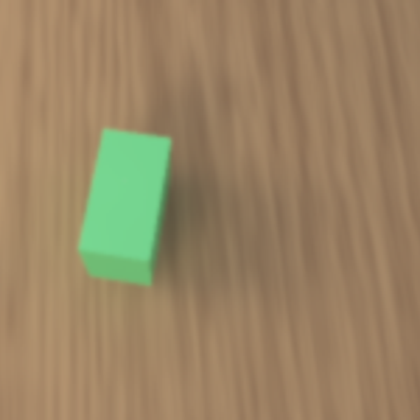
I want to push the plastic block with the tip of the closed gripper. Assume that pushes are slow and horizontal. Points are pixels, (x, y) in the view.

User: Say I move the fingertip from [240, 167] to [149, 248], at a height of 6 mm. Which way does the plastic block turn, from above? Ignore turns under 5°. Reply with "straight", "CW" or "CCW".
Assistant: CW
